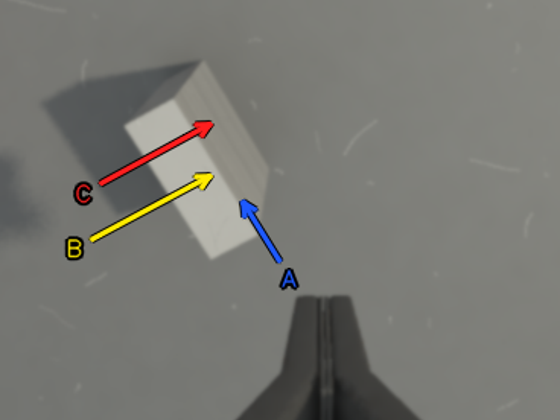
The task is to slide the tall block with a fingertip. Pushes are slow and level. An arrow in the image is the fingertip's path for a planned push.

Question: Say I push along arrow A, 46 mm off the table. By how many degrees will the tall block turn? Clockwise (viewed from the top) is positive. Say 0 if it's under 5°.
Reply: 0
